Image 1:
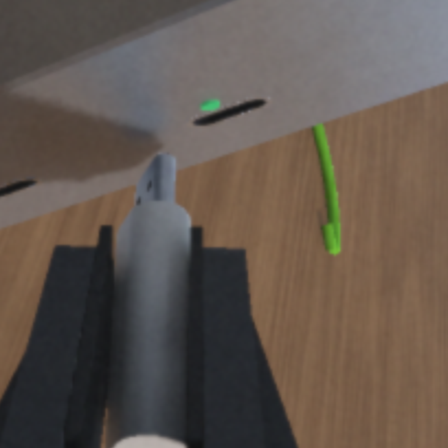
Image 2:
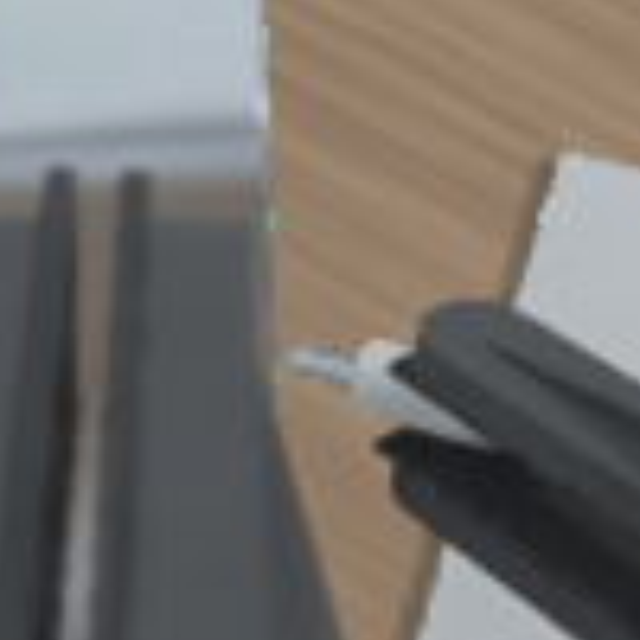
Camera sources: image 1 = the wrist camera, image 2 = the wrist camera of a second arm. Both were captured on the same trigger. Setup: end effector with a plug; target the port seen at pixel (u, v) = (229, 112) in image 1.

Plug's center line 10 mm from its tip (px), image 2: (388, 381)
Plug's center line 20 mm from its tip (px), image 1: (149, 330)
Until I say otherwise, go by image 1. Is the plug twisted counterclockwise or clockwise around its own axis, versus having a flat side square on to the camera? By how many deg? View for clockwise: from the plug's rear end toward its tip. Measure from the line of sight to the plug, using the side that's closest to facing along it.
19° clockwise
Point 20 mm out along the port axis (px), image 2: (475, 330)
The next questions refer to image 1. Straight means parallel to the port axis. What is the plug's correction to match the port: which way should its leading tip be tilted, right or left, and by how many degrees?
Left, 8 degrees
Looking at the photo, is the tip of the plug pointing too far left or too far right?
It's pointing too far right.
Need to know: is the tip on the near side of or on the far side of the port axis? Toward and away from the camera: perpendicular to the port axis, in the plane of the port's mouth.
Far side
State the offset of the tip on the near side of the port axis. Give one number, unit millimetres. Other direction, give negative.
-9.5
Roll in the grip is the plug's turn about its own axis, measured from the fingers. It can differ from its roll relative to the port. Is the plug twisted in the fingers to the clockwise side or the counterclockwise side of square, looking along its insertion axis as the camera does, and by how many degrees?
the clockwise side, 22 degrees
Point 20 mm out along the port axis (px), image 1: (262, 296)
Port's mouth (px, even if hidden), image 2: (274, 338)
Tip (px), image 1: (155, 171)
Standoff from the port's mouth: 2.3 mm
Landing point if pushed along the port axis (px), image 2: (274, 356)
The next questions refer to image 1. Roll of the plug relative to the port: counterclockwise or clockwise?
Counterclockwise
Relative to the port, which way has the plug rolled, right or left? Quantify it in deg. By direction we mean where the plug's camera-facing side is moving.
36° left
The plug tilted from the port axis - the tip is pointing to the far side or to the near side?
Far side
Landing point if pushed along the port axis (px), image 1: (152, 153)
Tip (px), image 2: (296, 355)
